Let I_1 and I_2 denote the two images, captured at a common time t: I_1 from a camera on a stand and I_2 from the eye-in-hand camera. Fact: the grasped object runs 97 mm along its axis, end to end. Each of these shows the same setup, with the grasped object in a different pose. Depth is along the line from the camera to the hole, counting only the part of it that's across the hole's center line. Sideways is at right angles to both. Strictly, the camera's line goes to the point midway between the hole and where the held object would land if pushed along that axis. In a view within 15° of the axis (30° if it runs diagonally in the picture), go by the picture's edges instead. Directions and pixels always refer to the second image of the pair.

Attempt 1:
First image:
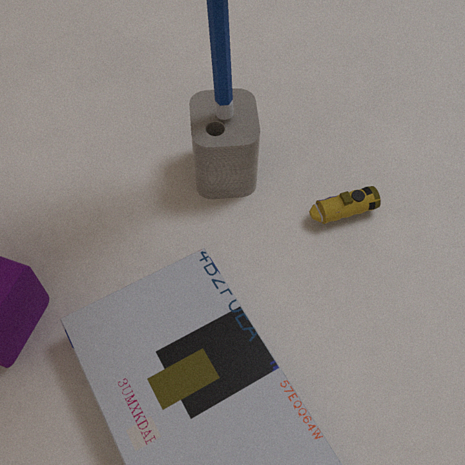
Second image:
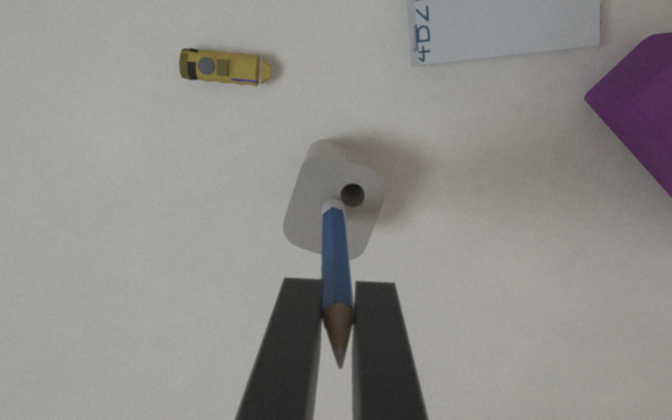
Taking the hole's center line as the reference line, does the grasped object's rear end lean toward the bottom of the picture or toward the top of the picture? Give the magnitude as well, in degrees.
down, 3 degrees
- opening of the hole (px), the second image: (352, 195)

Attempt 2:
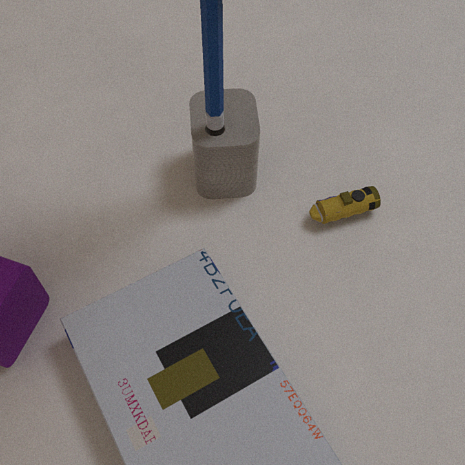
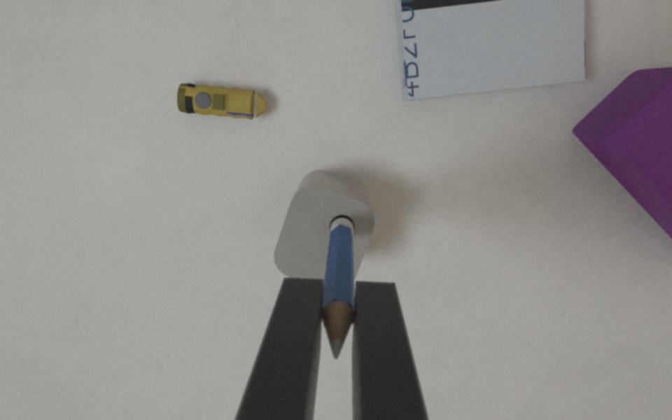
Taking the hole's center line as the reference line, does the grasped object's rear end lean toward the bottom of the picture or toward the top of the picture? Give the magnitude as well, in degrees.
0 degrees
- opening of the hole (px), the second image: (342, 226)

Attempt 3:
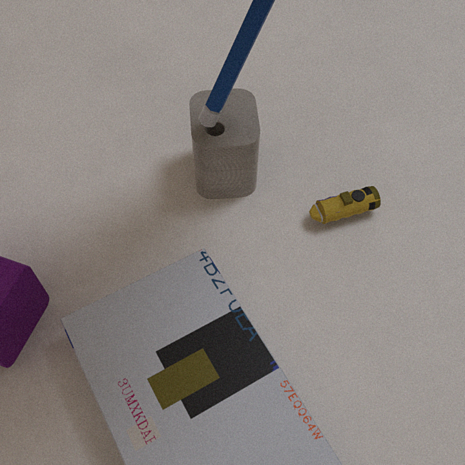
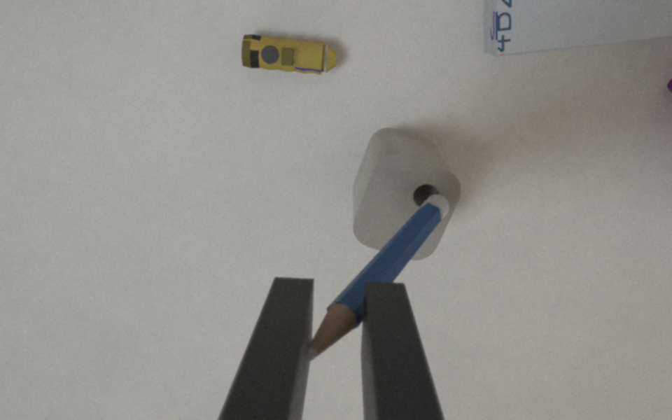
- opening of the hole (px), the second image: (426, 196)

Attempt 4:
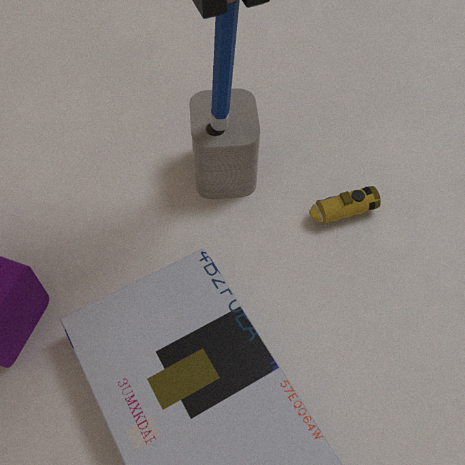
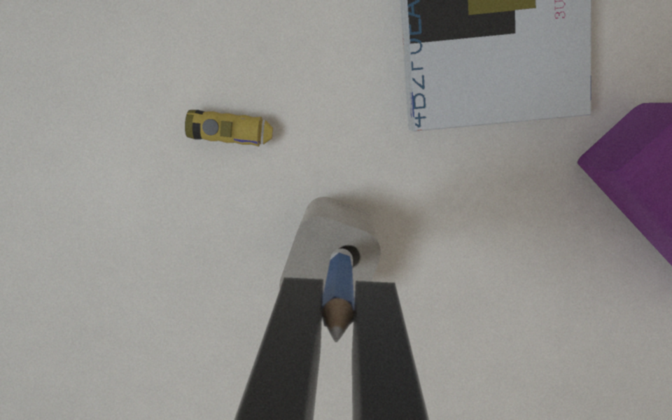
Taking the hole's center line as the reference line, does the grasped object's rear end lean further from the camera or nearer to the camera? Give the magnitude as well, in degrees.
nearer, 8 degrees
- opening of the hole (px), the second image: (348, 256)

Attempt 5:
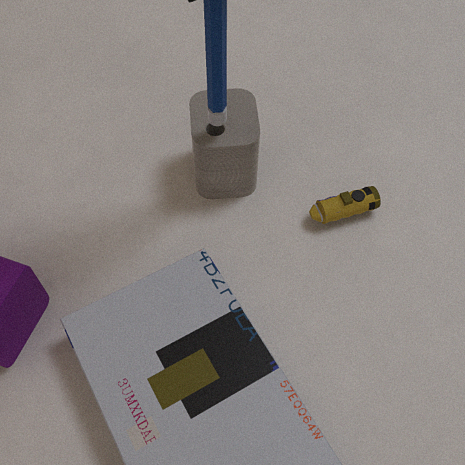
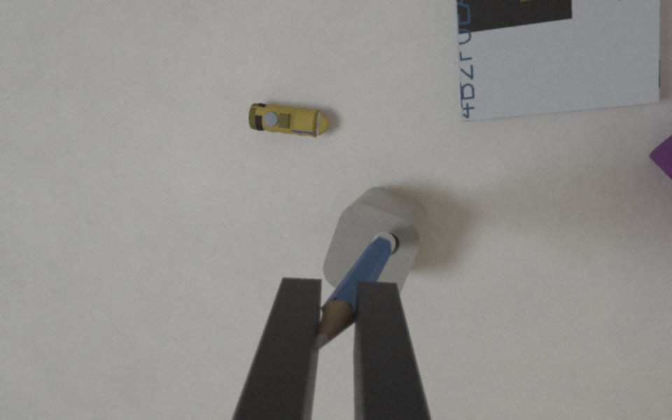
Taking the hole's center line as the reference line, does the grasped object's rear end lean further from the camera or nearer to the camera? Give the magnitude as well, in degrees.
nearer, 3 degrees
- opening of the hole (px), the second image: (387, 244)
